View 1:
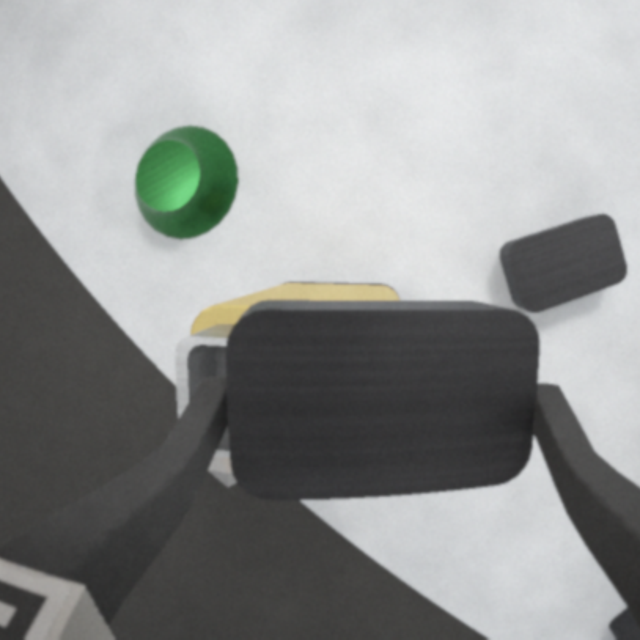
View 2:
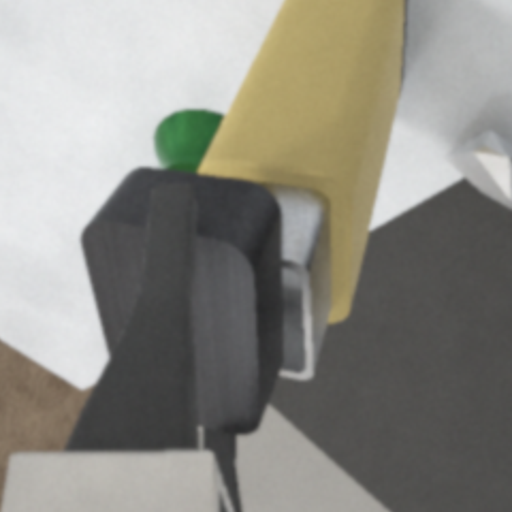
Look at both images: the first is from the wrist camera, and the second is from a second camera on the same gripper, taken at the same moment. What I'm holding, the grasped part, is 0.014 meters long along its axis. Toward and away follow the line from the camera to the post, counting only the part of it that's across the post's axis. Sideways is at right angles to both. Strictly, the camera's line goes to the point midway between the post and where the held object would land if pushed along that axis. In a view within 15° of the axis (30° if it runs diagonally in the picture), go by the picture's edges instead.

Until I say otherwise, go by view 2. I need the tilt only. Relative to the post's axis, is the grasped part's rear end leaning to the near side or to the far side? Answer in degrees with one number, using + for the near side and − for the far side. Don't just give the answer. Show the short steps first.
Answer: If it were straight, the grasped part would be seen about 56° from end-on
It's seen about 47° from end-on
Its rear end leans 56 - 47 = 9° to the near side, so its leading end points to the far side
Answer: 9

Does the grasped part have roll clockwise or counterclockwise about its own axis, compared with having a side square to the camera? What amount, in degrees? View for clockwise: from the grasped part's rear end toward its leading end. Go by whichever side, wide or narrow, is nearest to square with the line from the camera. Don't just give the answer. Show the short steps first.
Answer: Across its leading end, its midline runs from (136, 266) to (283, 293)
Square to the camera, that would run from (138, 242) to (276, 316)
So it's rolled about 25° counterclockwise
Answer: Counterclockwise, 25°

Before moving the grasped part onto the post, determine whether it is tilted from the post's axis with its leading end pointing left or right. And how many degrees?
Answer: Right, 4°

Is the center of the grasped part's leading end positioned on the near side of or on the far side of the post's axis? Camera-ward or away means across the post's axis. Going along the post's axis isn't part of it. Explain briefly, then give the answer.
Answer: View 2: leading end at (207, 279), post at (254, 319)
View 1: leading end at (372, 382), post at (281, 403)
Let g be the gap along the axis, d the offset away from view 2's camera, and s the offset to the right in view 2
s ≈ -9.8 mm
In view 2 it looks -3.6 mm out along the axis: 0.85 g + 0.53 d + 0.02 s = -3.6
In view 1 it looks 9.8 mm across the axis (right is positive): -0.97 d + 0.26 s = 9.8
Solving: g = 3.9 mm, d = -12.7 mm
Answer: Near side

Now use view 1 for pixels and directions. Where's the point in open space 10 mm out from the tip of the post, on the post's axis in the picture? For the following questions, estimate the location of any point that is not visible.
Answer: (268, 422)

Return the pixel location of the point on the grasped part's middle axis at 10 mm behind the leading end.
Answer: (385, 399)

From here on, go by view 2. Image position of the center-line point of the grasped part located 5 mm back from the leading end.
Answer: (197, 299)

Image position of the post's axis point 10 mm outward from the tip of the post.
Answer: (237, 365)

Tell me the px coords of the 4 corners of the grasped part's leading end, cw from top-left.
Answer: (118, 161), (282, 183), (284, 379), (153, 350)

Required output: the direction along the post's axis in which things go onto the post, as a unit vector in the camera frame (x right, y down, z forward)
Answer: [0.29, -0.75, 0.60]

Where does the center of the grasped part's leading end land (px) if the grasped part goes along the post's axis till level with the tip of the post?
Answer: (215, 261)

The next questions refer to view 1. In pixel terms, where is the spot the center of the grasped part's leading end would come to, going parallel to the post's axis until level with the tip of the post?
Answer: (373, 376)

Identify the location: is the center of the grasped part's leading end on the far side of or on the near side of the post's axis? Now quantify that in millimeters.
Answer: Near side, 10.5 mm

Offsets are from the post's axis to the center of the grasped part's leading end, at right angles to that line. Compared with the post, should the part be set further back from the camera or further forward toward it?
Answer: Further back
